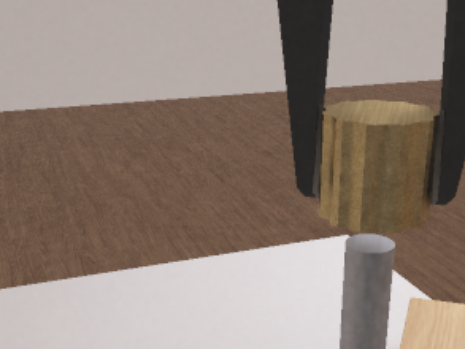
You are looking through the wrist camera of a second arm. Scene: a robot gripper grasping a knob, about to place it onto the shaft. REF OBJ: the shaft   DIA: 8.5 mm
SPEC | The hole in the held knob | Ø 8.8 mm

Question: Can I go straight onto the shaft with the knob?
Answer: Yes. It's lined up and straight, so slide it straight on.
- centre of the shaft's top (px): (370, 243)
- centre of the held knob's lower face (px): (372, 213)
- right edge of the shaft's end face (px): (394, 244)
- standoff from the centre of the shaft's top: 5.6 mm
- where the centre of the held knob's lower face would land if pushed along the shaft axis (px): (370, 243)
